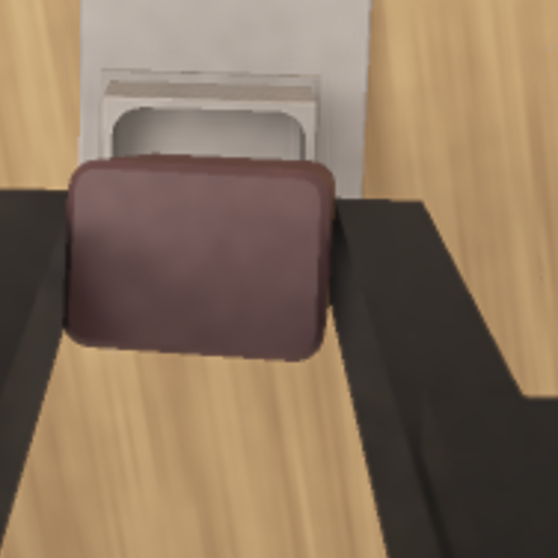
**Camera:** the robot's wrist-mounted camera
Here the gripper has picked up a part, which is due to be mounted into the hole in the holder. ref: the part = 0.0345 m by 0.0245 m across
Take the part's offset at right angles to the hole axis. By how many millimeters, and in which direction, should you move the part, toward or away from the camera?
3 mm away from the camera
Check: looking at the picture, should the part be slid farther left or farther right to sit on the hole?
Farther left
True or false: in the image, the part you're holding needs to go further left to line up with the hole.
True
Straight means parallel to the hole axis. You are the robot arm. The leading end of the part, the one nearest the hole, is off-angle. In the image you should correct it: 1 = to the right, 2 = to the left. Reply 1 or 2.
2
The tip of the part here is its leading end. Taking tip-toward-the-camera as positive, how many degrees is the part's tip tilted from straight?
-15 degrees
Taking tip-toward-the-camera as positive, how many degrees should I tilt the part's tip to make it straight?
15 degrees
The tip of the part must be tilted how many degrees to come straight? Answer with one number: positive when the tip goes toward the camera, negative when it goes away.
+15°
